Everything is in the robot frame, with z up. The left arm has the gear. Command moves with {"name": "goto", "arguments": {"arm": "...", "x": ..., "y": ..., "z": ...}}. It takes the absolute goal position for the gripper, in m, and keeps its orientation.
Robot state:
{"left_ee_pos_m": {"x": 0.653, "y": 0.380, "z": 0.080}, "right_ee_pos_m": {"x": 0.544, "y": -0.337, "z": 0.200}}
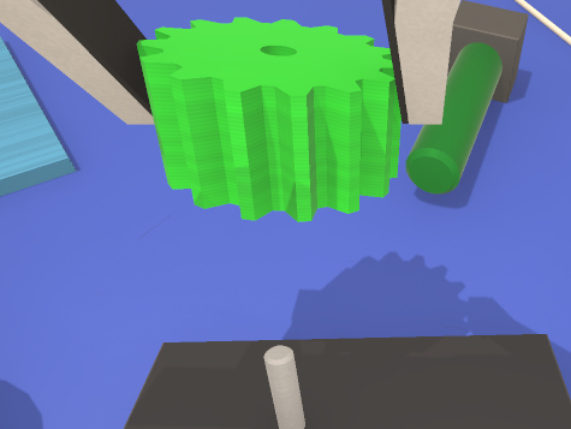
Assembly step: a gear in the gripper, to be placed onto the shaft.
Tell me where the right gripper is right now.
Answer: {"x": 0.544, "y": -0.337, "z": 0.200}

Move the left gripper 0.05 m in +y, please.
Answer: {"name": "goto", "arguments": {"arm": "left", "x": 0.653, "y": 0.430, "z": 0.080}}
